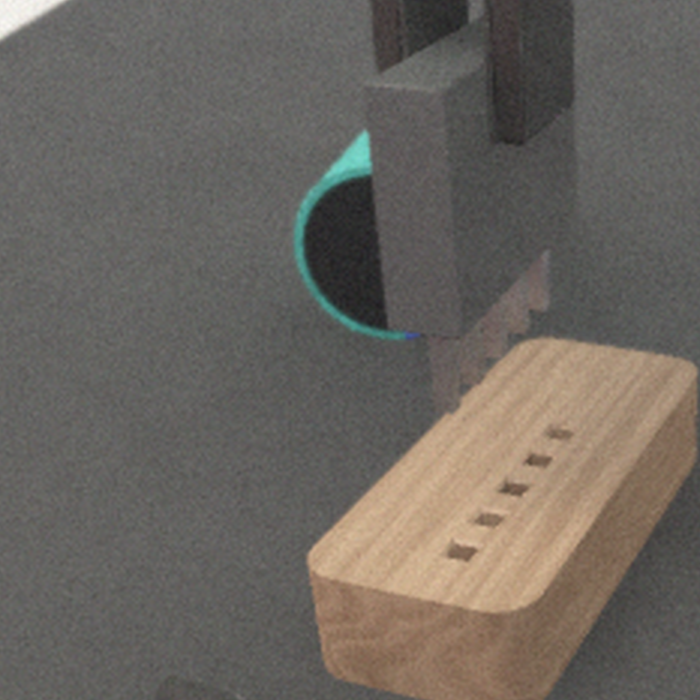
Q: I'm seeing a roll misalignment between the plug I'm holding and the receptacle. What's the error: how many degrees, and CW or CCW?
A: 2.9° CCW

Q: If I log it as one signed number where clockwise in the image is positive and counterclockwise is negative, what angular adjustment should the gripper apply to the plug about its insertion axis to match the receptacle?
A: 2.9°

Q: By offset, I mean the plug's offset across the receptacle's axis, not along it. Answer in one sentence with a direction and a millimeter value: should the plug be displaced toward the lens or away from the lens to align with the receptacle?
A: It should be displaced 8 mm toward the lens.

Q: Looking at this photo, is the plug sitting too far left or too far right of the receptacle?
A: It's sitting too far left.

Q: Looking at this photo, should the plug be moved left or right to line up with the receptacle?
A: It should be moved right.
